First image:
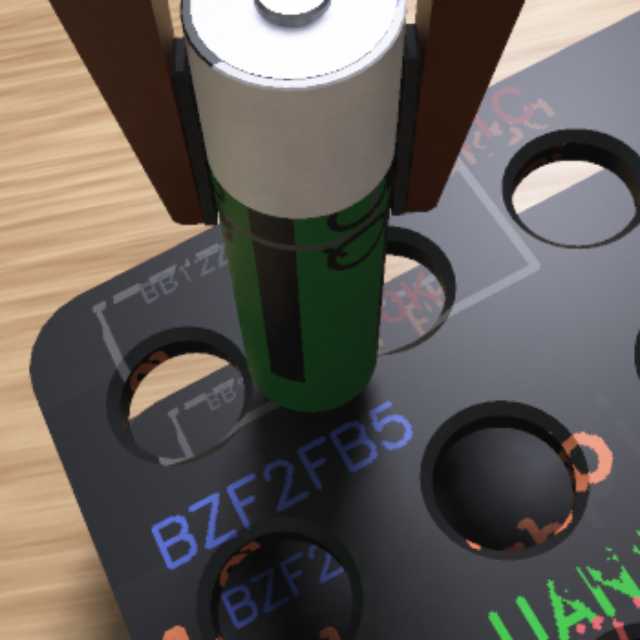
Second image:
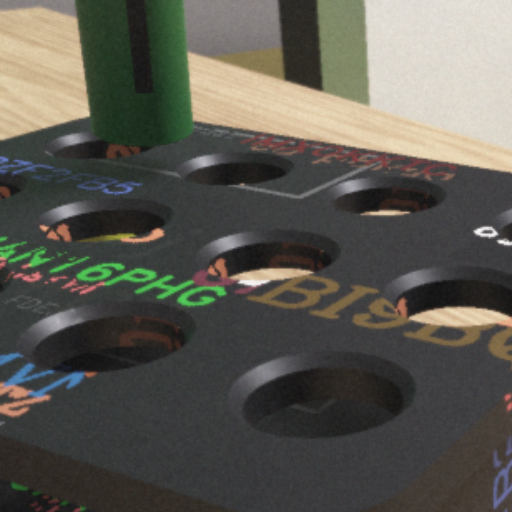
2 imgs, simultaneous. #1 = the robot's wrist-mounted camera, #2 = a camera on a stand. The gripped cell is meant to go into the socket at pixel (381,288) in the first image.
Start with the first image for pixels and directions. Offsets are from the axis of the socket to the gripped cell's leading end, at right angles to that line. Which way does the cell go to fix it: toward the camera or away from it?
Away from the camera, 11.5 mm.
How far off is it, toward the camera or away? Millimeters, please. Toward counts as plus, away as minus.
+11.5 mm
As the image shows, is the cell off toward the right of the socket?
No
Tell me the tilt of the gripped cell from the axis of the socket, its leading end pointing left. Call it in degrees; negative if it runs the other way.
7
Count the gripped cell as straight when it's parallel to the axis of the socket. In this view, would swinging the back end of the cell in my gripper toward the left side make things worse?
No
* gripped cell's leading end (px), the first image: (311, 352)
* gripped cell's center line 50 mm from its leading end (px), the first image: (299, 120)
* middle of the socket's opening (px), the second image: (235, 168)
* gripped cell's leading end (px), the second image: (143, 130)
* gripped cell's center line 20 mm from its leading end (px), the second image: (132, 22)
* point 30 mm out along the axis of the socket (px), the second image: (217, 4)
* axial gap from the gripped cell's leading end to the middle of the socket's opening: 7.1 mm
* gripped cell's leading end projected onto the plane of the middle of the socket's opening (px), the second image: (148, 167)
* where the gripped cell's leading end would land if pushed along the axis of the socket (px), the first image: (318, 373)
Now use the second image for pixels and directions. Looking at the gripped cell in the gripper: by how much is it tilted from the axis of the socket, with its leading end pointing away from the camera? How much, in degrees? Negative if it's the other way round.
6
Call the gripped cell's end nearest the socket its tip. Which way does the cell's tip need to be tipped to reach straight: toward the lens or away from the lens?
Toward the lens, by 6°.
